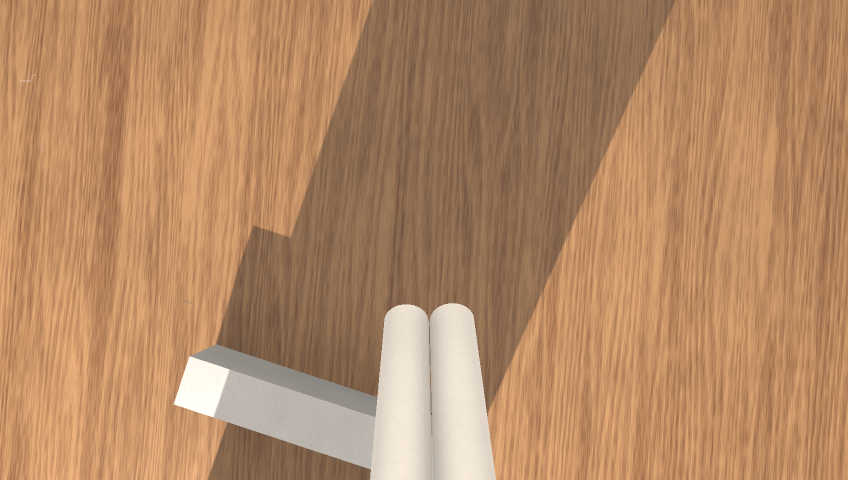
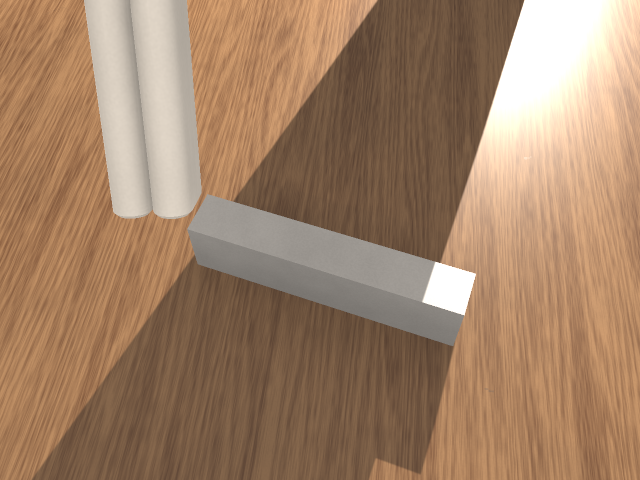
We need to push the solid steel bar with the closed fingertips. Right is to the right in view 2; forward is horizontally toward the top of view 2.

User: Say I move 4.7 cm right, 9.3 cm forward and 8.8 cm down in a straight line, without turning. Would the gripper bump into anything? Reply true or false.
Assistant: false
